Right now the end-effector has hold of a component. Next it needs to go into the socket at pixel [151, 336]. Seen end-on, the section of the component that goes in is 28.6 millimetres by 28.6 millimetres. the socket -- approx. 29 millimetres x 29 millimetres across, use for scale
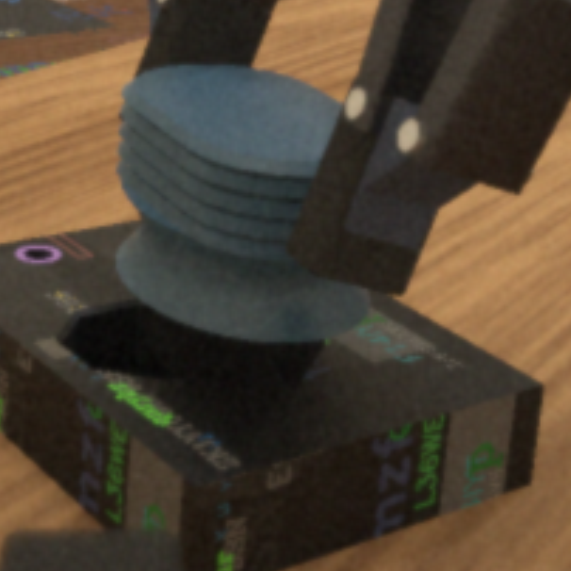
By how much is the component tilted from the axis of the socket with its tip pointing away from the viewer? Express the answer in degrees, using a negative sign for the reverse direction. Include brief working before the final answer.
Tip at (235, 351)
30 mm back along its center line: (249, 185)
If it were straight, that would be at (249, 185)
The difference has a component of 0.0 px toward the viewer
At about 2.01 px/mm, that's 0.0 / 2.01 = 0.0 mm
Its upper end leans asin(0.0 / 30) = 0° that way
So: 0

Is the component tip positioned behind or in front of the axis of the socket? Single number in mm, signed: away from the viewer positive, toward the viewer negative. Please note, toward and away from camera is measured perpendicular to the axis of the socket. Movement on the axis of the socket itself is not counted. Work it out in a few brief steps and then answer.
Tip at (235, 351), socket at (151, 336)
Gap along the axis ≈ 0.2 mm
Pushed straight in, it lands at (235, 352)
Its miss has a component of 10.1 px toward the viewer
Scale that way ≈ 2.5 px/mm
Offset = 10.1 / 2.5 = 4.0 mm
So: -4.0

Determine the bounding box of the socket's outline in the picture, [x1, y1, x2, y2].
[63, 301, 238, 376]

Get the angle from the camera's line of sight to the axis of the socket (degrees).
65°

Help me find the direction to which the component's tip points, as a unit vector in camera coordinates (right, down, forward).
[-0.10, 0.97, 0.23]

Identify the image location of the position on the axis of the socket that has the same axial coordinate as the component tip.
(152, 336)
